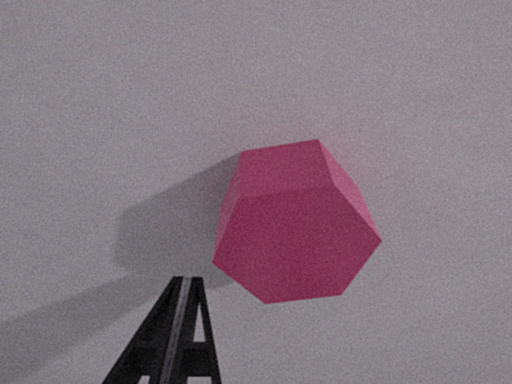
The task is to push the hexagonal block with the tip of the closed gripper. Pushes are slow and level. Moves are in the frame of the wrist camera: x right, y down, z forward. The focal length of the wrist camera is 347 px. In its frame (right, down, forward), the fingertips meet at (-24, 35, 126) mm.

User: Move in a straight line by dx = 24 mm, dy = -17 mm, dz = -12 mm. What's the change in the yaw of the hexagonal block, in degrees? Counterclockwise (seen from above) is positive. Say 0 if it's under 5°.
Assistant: 0

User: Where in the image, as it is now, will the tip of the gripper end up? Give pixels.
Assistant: (255, 244)

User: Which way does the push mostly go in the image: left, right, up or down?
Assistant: right

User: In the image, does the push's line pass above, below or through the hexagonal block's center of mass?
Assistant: Through it
